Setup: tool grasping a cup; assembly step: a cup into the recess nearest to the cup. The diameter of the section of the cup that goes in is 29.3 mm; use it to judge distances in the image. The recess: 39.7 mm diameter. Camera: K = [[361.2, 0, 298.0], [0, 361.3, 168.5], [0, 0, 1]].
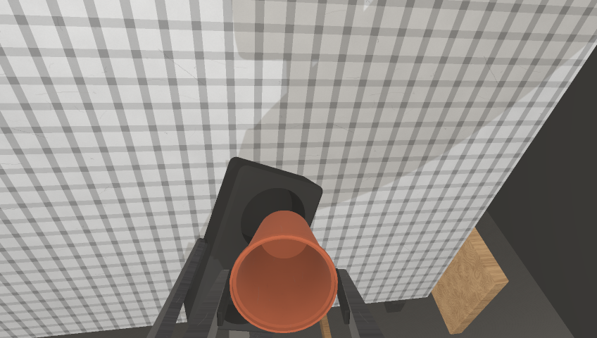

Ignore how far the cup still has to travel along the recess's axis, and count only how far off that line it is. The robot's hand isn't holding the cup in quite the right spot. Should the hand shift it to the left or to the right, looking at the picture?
It should shift it to the left.
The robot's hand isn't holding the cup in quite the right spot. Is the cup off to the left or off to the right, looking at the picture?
It's off to the right.
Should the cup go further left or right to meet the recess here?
left
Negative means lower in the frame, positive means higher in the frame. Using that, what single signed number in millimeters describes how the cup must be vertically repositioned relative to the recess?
+4.4 mm
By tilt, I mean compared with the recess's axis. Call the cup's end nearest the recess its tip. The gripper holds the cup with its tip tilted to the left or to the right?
The tip is tilted to the right.
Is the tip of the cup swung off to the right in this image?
Yes.
